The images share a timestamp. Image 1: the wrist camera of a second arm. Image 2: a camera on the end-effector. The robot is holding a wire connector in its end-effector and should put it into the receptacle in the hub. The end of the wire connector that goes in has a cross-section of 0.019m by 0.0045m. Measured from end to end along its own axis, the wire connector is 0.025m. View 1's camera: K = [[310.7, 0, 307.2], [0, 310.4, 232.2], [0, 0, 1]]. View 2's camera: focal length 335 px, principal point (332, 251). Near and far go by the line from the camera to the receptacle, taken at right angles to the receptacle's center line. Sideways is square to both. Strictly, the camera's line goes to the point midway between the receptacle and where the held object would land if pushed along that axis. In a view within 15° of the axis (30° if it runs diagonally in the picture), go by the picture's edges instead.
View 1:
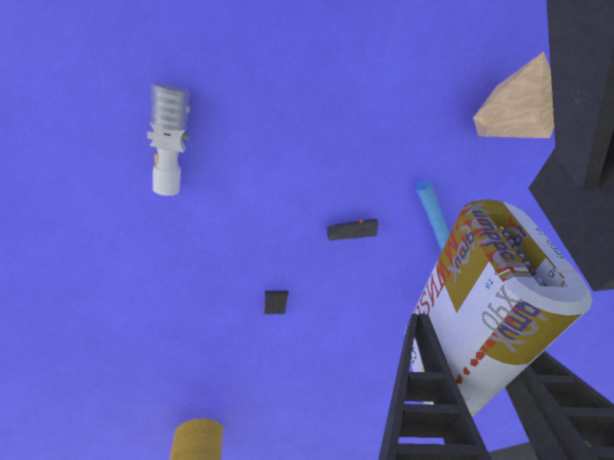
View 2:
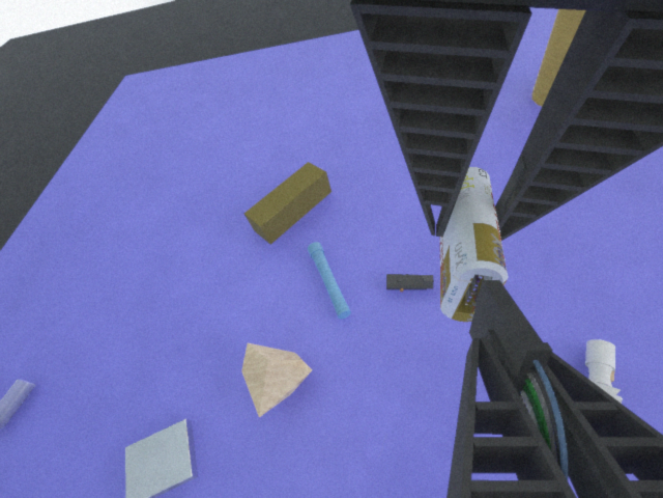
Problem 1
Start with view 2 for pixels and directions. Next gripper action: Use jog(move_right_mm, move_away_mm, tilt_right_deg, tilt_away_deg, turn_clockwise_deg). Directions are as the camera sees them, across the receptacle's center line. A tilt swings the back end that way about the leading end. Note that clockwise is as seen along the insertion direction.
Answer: jog(-2.2, 5.8, -16, 11, 3)

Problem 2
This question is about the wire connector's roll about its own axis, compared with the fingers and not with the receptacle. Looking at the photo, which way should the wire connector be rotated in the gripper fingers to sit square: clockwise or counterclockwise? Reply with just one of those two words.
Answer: clockwise

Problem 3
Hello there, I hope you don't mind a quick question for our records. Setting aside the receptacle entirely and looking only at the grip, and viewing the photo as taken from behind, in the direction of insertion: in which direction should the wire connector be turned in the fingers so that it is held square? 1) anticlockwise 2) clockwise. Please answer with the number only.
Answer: 2

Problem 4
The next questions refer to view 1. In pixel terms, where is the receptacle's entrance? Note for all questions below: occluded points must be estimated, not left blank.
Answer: (523, 245)

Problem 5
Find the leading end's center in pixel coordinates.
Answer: (571, 233)

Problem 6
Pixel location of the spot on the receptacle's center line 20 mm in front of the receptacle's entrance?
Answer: (593, 145)

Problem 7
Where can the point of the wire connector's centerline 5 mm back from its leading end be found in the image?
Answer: (591, 213)

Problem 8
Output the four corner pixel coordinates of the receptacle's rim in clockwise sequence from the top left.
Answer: (487, 213), (510, 214), (569, 287), (539, 286)

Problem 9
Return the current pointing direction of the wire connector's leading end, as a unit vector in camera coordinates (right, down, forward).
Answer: [0.14, 0.55, 0.82]

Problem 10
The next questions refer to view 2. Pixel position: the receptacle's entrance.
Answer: (473, 295)

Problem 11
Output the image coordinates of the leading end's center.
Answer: (483, 306)

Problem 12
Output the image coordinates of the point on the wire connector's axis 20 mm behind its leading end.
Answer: (516, 366)

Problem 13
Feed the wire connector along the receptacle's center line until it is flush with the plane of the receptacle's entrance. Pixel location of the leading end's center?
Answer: (480, 283)

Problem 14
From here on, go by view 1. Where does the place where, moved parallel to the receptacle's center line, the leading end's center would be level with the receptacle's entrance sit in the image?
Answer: (541, 270)

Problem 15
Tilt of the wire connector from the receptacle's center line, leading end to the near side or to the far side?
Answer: Far side
